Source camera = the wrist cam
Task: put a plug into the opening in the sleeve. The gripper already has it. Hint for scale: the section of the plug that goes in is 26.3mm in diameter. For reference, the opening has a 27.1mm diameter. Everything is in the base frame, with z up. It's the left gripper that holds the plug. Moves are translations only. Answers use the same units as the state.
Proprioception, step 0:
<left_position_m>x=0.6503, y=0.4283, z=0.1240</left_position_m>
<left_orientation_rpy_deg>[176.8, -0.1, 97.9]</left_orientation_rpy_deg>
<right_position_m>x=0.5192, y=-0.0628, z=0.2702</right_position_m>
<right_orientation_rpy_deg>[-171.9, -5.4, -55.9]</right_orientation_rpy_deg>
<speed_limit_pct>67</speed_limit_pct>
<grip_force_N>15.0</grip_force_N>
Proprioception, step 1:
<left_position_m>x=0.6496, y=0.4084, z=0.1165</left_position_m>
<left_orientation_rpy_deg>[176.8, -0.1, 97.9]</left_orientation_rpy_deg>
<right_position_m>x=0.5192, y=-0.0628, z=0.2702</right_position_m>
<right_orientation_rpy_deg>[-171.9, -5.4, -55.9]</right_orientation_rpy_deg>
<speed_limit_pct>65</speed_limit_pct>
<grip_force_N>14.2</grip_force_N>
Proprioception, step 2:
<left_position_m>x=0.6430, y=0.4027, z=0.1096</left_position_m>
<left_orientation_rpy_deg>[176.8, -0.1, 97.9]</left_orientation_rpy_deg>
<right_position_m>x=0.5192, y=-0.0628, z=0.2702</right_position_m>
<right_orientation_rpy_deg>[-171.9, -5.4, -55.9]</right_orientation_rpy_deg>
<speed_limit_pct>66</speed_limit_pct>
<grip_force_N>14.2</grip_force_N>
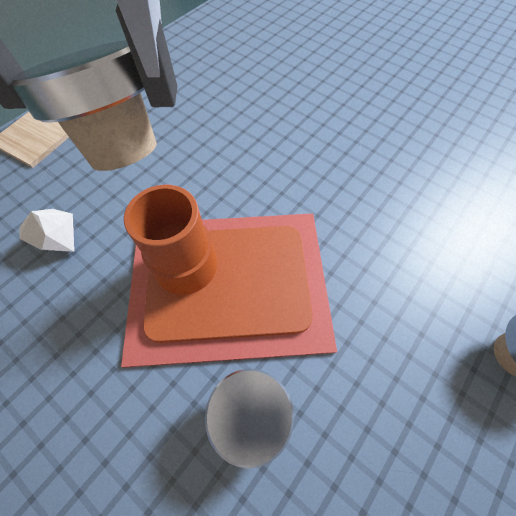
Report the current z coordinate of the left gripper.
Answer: 0.1096 m
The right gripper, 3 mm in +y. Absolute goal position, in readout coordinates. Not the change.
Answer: x=0.5192, y=-0.0598, z=0.2702
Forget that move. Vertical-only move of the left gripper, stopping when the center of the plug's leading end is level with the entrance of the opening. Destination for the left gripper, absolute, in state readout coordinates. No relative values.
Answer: x=0.6430, y=0.4027, z=0.0775
